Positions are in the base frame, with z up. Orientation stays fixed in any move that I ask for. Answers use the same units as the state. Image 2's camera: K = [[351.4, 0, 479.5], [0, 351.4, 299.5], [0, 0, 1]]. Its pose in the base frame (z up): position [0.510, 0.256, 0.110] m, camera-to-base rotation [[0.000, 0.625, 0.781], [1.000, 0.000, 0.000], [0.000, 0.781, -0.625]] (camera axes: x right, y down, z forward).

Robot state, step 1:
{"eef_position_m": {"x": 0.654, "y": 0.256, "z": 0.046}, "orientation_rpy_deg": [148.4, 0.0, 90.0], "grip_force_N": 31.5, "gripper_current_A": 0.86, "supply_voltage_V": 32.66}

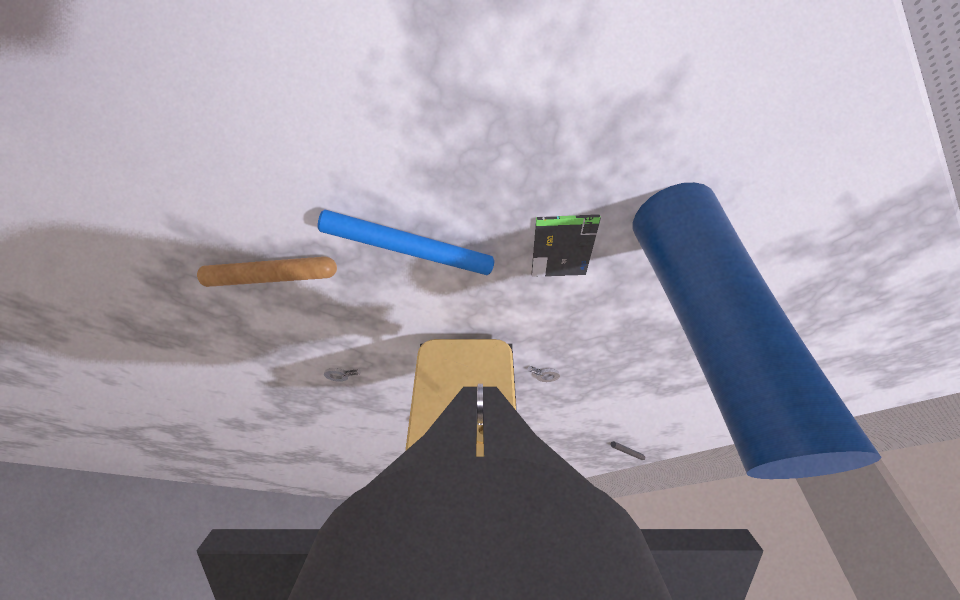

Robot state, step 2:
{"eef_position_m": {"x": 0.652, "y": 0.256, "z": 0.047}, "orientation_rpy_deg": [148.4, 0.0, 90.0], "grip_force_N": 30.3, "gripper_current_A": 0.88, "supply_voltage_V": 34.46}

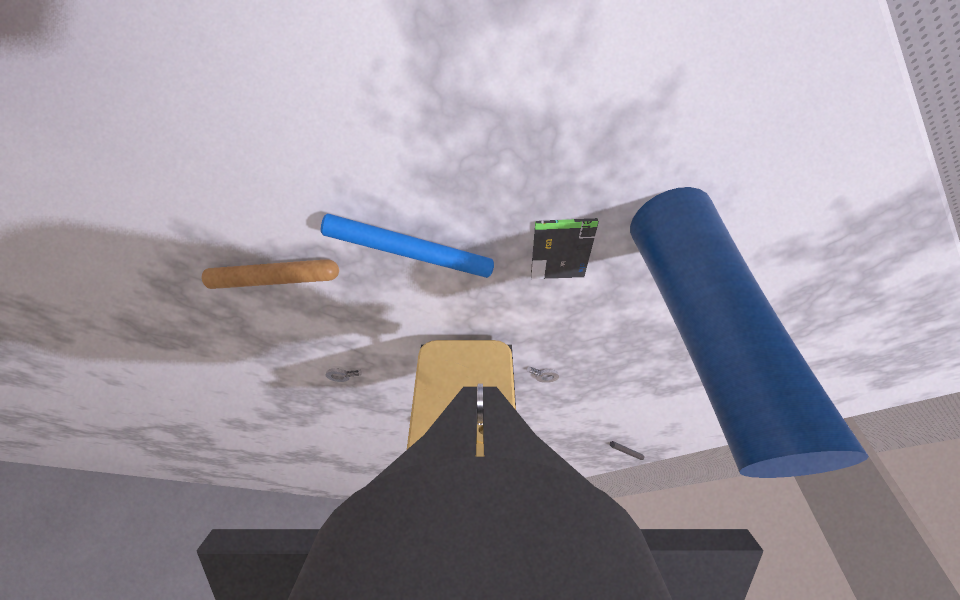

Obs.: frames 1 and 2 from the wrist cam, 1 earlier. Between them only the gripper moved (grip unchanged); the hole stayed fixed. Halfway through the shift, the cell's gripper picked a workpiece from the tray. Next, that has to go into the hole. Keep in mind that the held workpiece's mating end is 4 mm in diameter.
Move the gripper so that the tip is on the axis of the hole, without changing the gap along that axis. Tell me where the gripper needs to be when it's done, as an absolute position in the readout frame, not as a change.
{"x": 0.652, "y": 0.258, "z": 0.048}
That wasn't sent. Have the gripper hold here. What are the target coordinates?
{"x": 0.652, "y": 0.256, "z": 0.047}
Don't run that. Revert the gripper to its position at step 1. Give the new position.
{"x": 0.654, "y": 0.256, "z": 0.046}
